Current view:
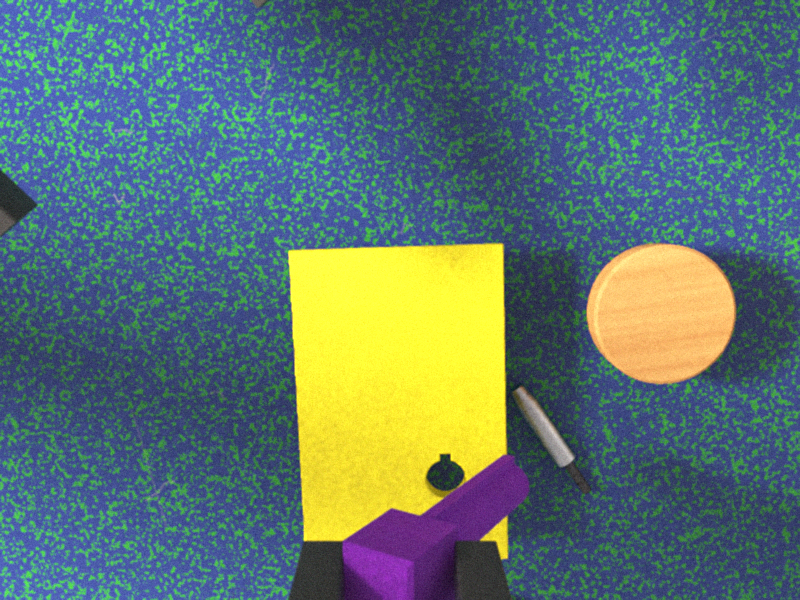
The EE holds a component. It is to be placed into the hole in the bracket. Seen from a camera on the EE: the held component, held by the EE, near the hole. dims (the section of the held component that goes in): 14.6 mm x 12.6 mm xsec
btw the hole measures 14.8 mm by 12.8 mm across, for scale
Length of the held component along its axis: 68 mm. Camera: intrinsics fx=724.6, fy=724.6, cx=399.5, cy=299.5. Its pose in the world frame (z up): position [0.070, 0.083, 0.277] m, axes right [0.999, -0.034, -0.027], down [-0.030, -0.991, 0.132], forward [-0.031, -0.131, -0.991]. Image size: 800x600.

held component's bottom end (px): [508, 483]
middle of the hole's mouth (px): [446, 479]
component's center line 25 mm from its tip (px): [469, 515]
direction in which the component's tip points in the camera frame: [0.53, -0.12, 0.84]
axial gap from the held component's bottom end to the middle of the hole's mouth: 24 mm
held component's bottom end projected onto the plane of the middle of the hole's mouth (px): [499, 454]
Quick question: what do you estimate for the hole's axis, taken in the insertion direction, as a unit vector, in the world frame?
[0.00, 0.00, -1.00]
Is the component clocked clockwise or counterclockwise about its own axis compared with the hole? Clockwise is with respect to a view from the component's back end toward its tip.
clockwise
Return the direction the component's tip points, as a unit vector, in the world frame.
[0.51, -0.01, -0.86]
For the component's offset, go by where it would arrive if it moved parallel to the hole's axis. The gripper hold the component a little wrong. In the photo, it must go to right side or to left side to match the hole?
Left side
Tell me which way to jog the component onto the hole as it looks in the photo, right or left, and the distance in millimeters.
Left, 18 millimeters
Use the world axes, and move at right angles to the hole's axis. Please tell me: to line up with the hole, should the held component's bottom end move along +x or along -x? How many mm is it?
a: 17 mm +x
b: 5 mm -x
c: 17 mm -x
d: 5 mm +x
c
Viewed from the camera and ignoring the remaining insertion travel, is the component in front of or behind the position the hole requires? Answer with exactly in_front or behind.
in_front
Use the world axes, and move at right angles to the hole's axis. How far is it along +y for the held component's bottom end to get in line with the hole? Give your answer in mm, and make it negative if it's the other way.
-8
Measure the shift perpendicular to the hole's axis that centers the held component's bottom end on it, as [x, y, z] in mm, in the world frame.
[-17.2, -8.0, 0.0]
